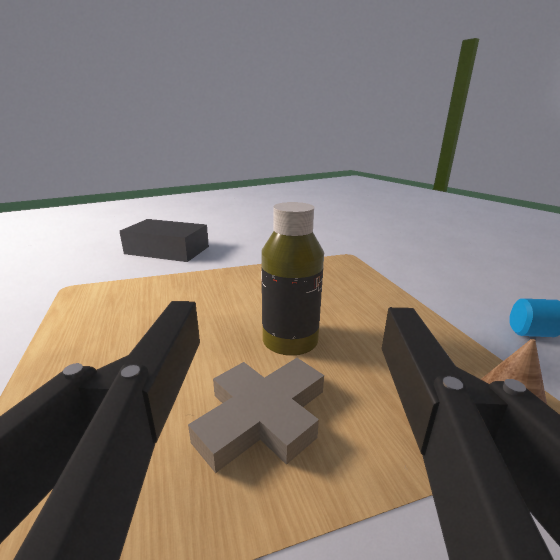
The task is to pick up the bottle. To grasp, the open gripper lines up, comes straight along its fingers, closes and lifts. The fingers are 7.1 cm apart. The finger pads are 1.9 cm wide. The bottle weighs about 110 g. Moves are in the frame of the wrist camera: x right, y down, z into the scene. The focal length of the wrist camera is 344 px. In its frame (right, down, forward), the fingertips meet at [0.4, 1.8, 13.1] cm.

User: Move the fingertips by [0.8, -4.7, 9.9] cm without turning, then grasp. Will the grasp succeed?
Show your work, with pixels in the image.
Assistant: Open fingertips: [245, 234] and [352, 236]
Their height above the table: 9.3 cm
Way in: clear.
The fingers overlap it by 0.4 cm from their tips.
They meet a corner or a slope.
That's too steep for friction to hold.
Answer: No
